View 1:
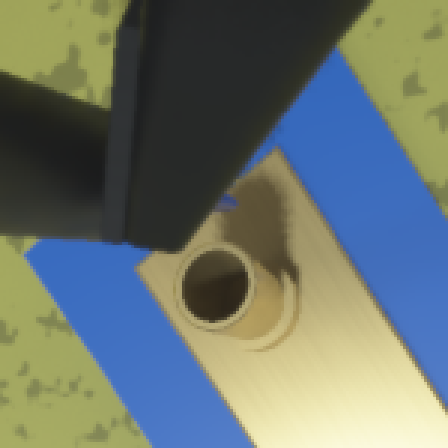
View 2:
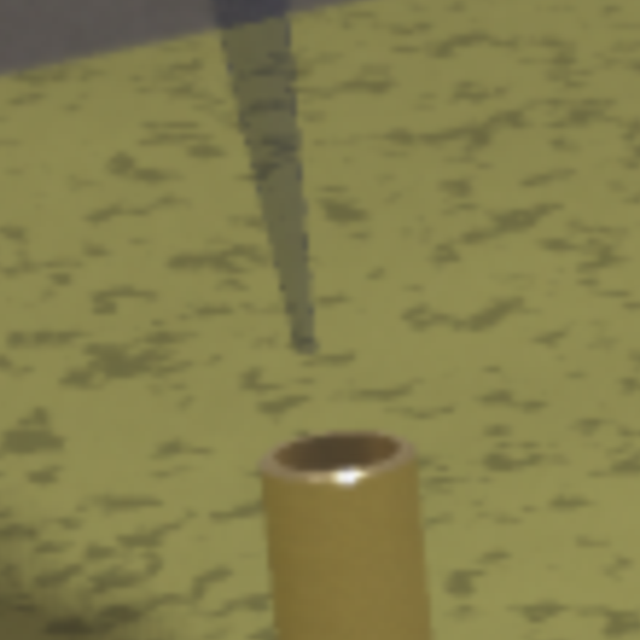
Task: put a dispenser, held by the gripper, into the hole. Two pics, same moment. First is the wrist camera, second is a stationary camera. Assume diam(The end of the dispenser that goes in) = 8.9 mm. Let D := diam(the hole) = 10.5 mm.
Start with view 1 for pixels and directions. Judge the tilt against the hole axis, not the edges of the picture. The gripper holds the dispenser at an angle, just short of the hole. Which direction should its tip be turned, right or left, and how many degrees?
Left, 5.5 degrees
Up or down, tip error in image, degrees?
Up 4.3°
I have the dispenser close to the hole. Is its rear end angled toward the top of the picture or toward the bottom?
Bottom
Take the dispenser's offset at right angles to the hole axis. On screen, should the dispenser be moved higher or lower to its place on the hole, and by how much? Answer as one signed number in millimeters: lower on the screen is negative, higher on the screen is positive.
-11 mm
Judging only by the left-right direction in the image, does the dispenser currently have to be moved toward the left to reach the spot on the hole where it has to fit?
Yes
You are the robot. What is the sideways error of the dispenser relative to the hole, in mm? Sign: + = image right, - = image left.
+2 mm
